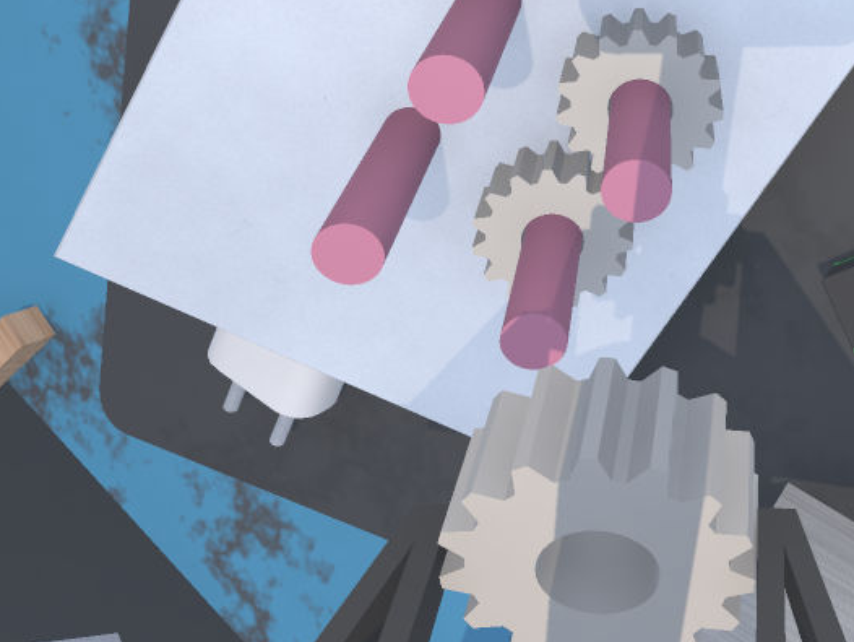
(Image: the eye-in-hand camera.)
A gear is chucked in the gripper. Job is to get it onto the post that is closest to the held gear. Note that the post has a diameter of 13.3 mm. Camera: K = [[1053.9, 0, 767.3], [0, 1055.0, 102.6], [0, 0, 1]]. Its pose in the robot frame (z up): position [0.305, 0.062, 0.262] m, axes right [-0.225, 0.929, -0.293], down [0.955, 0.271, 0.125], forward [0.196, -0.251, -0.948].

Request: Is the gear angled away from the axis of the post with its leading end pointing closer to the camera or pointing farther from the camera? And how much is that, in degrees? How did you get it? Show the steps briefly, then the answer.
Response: If it were straight, the gear would be seen about 42° from end-on
It's seen about 48° from end-on
Its tail end leans 48 - 42 = 6° farther from the camera, so its leading end points closer to the camera
Answer: Closer, 6°

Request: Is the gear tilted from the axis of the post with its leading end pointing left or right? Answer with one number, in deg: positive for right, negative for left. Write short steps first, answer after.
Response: Leading end at [614, 467]
10 mm back along its center line: [604, 532]
If it were straight, that would be at [611, 526]
The difference has a component of 6.7 px left
At about 8.4 px/mm, that's 6.7 / 8.4 = 0.8 mm
Its tail end leans asin(0.8 / 10) = 5° that way, so its leading end points right
Answer: 5

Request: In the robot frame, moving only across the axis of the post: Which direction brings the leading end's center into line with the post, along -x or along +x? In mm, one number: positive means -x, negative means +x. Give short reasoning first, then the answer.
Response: Move right ≈ 1.1 mm, along [-0.15, 0.90, -0.40]
Move farther from the camera ≈ -3.9 mm, along [0.97, 0.07, -0.22]
x: 1.1 × -0.15 + -3.9 × 0.97 = -3.9 mm
Answer: 3.9

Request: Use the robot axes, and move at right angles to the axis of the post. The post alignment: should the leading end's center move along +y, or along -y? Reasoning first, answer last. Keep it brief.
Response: Move right ≈ 1.1 mm, along [-0.15, 0.90, -0.40]
Move farther from the camera ≈ -3.9 mm, along [0.97, 0.07, -0.22]
y: 1.1 × 0.9 + -3.9 × 0.07 = 0.7 mm
Answer: +y

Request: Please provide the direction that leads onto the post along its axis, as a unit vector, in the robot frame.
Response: [-0.17, -0.42, -0.89]

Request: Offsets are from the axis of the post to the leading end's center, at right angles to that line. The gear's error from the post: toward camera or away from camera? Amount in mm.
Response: Away from camera, 3.9 mm.

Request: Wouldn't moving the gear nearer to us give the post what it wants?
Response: Yes
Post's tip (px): [636, 191]
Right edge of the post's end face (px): [671, 193]
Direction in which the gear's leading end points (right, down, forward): [0.00, -0.48, 0.88]
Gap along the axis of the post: 69.2 mm
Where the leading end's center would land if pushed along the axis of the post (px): [629, 209]
